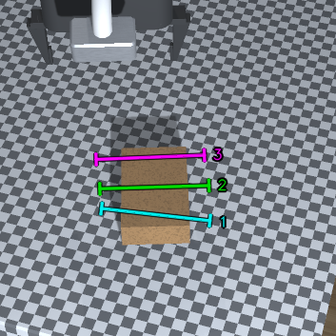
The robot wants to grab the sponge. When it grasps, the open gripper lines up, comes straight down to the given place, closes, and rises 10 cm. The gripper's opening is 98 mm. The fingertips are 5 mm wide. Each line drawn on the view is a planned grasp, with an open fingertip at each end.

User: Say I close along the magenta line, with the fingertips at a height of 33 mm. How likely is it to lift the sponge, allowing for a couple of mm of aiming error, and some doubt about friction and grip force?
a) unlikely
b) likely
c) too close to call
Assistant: a
